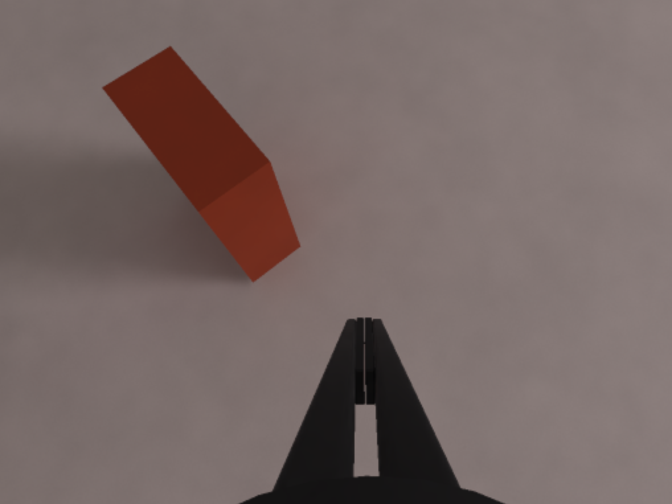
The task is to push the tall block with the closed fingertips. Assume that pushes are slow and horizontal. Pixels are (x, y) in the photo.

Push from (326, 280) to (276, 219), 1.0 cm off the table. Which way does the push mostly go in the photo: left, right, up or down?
up

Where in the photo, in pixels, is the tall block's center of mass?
(217, 179)

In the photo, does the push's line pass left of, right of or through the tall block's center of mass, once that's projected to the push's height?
Right of it

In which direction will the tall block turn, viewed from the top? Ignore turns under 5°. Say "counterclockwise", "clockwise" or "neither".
counterclockwise
